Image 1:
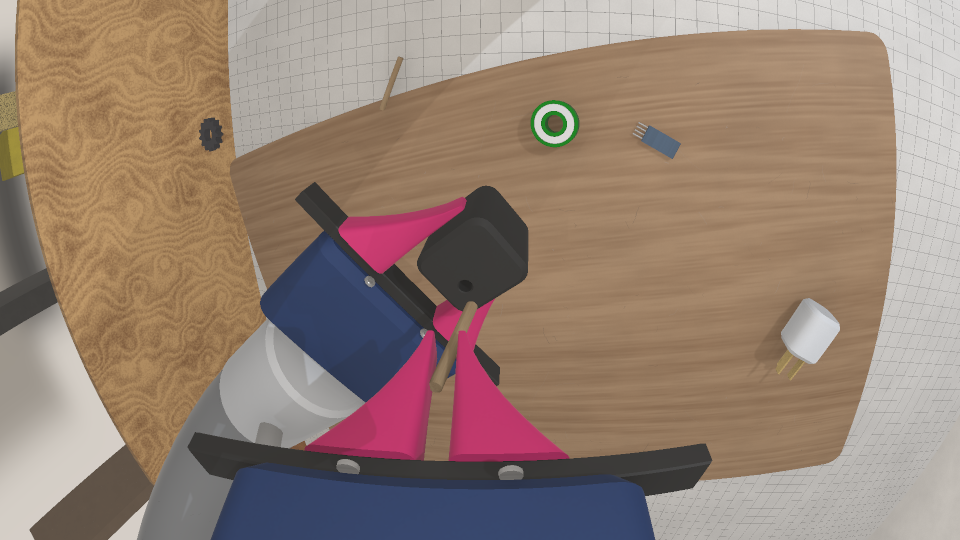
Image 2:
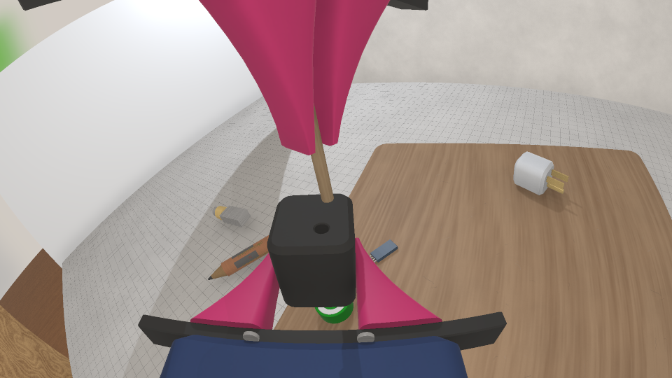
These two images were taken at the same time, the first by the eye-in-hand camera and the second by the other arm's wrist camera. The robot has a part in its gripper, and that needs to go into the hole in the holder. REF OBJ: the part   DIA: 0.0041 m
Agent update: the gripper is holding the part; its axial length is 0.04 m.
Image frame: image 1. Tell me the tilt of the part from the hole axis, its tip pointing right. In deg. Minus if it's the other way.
7.6
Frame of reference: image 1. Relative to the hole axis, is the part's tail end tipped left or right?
left
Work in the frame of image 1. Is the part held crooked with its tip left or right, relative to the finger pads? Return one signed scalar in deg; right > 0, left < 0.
13.0
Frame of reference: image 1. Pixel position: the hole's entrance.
(465, 286)
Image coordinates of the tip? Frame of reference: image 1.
(471, 306)
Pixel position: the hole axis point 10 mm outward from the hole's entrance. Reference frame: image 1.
(461, 302)
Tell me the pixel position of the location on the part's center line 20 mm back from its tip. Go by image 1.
(455, 342)
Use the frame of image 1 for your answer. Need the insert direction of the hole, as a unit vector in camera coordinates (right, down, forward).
[0.11, -0.52, 0.85]
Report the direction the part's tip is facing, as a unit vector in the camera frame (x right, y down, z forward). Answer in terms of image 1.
[0.24, -0.49, 0.84]
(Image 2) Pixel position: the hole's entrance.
(321, 228)
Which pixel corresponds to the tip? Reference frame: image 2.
(327, 198)
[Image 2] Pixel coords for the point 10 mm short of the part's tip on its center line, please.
(322, 174)
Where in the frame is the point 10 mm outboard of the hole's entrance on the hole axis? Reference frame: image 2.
(318, 205)
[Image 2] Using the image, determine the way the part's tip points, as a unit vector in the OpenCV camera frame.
[0.15, 0.77, 0.62]
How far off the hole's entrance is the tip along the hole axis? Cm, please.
1.08 cm
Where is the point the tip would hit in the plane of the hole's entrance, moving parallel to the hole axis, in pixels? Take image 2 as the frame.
(329, 223)
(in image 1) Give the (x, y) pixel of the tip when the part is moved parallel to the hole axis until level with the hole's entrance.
(475, 288)
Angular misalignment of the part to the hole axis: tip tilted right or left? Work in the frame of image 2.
right
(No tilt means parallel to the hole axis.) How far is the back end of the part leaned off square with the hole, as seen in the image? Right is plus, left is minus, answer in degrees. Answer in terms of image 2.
-6.1°
